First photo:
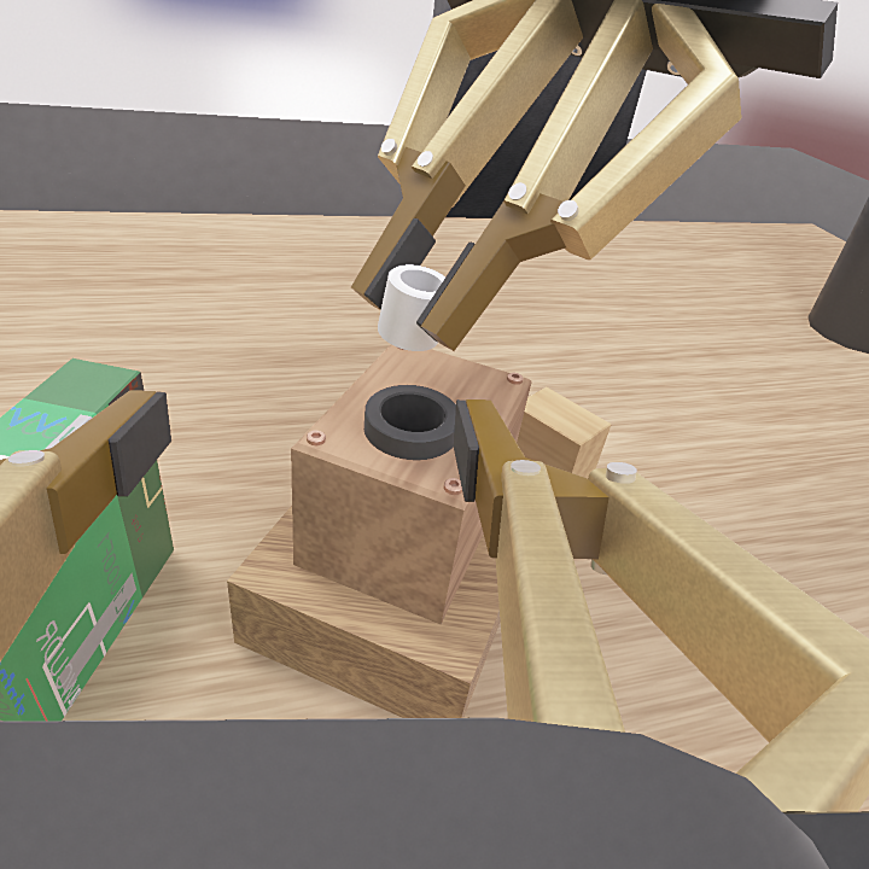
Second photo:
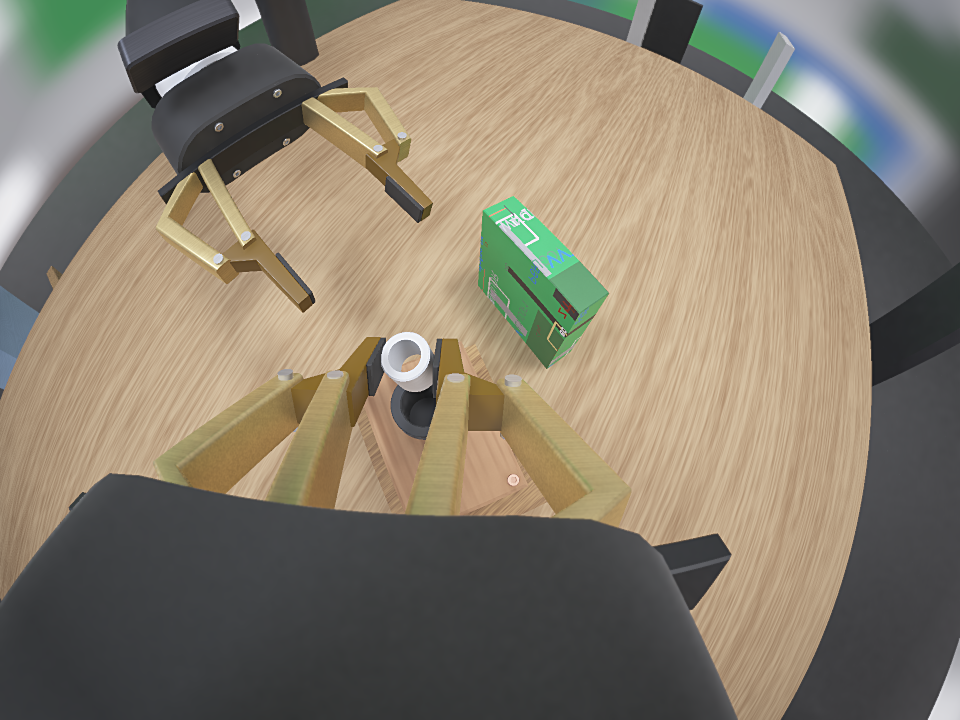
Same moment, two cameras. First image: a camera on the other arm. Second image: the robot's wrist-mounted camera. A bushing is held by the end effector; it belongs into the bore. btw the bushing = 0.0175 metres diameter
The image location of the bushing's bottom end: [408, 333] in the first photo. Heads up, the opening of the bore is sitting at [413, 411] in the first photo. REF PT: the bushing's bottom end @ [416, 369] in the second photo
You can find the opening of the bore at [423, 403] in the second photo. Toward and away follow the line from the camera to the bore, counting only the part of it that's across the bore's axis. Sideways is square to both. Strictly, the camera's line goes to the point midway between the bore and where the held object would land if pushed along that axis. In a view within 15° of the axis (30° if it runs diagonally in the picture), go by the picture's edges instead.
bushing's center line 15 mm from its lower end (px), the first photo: [420, 285]
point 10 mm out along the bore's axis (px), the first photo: [416, 384]
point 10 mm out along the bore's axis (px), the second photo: [420, 397]
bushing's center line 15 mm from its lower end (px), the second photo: [405, 357]
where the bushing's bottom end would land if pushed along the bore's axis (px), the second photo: [424, 391]
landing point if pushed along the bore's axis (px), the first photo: [399, 417]
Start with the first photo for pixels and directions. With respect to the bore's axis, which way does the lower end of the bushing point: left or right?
left
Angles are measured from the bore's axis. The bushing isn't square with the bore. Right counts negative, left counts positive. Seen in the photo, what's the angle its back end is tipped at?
-7°
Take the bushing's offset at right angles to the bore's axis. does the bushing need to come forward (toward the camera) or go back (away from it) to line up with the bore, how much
back, 4.3 mm
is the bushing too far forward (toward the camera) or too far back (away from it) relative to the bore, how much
too far forward, 4.3 mm
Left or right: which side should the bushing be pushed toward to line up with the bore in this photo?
right
